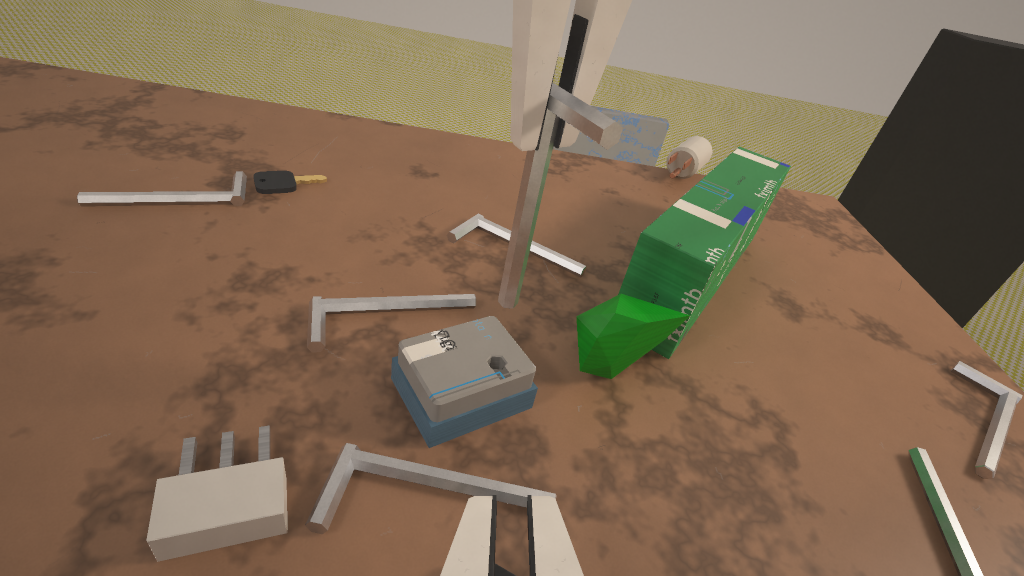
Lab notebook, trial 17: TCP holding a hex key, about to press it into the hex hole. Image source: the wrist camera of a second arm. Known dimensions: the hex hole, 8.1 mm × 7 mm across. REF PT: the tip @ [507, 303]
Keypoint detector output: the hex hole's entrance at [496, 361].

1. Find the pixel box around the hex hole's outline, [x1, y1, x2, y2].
[487, 355, 505, 368]

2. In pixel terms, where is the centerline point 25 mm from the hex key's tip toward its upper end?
[519, 248]

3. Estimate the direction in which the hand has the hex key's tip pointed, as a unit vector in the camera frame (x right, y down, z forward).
[-0.17, 0.78, 0.60]

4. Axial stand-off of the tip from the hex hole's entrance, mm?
31.0 mm

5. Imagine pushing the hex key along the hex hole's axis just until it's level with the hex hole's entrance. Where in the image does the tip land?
[495, 360]
